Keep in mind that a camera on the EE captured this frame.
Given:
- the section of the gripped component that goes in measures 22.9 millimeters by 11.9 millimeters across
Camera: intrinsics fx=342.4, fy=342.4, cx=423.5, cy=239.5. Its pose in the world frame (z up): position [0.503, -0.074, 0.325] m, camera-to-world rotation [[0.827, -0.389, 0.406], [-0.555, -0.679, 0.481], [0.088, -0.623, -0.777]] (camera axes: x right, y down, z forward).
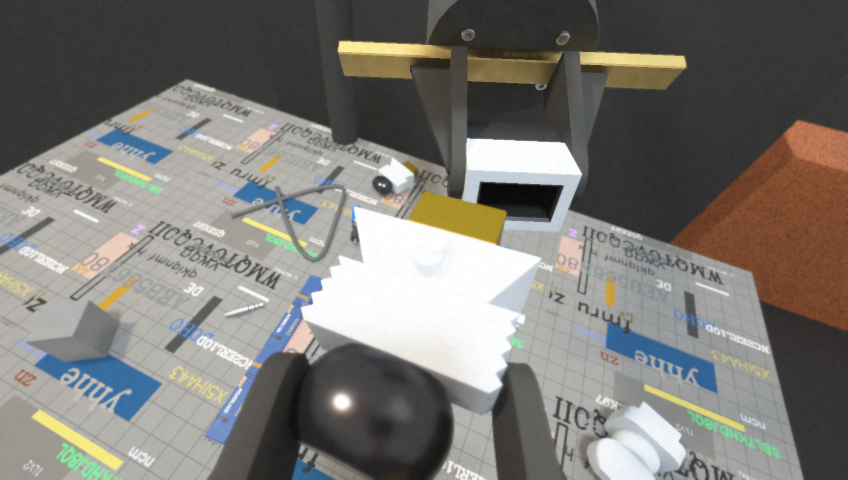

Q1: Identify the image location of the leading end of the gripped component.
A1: [463, 215]

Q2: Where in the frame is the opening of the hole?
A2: [516, 202]

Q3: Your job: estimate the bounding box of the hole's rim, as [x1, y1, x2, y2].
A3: [476, 184, 560, 220]

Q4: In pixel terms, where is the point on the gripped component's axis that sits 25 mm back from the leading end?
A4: [430, 286]

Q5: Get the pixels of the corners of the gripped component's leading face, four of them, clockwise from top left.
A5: [427, 191], [505, 210], [499, 239], [427, 220]

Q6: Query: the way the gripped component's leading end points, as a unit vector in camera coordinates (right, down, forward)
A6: [0.38, -0.70, 0.60]

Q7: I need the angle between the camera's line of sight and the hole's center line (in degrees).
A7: 39

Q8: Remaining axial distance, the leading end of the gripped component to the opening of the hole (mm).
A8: 15.5 mm

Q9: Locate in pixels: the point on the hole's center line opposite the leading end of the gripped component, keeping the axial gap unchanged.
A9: [525, 235]

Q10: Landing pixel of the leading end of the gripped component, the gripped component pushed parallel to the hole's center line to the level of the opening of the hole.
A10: [461, 184]

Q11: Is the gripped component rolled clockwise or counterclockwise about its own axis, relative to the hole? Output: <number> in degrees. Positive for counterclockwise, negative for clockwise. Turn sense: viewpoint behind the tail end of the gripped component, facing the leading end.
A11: 2

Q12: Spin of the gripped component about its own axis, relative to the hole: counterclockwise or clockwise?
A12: counterclockwise

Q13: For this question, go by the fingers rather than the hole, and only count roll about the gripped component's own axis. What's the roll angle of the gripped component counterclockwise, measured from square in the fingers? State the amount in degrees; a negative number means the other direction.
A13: 3

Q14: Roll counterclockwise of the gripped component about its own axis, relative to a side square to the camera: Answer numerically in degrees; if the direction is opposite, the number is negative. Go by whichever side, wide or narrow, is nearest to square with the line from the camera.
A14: 14

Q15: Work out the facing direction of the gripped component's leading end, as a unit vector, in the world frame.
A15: [0.83, 0.56, 0.01]

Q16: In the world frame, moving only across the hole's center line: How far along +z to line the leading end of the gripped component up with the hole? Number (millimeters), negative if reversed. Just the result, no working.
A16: -5.0

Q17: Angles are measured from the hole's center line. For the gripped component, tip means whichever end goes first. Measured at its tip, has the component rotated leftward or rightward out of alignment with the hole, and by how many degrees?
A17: Rightward, 21°

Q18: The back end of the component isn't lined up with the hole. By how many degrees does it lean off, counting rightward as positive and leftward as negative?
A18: -21°

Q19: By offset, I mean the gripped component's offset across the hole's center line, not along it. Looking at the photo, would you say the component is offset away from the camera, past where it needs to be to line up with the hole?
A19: No

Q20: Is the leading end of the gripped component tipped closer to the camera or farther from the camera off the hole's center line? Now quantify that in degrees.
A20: 0°

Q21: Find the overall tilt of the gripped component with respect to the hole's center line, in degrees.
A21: 21
